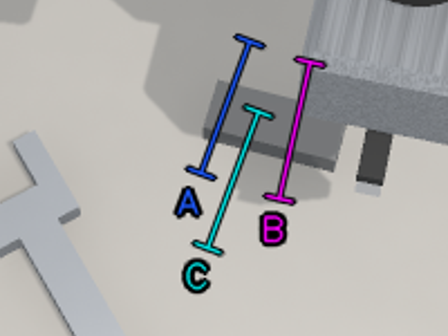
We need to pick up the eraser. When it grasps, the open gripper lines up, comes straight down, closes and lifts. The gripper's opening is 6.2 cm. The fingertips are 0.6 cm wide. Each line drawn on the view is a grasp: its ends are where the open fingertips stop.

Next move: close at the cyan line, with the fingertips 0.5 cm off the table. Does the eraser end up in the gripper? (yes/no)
no
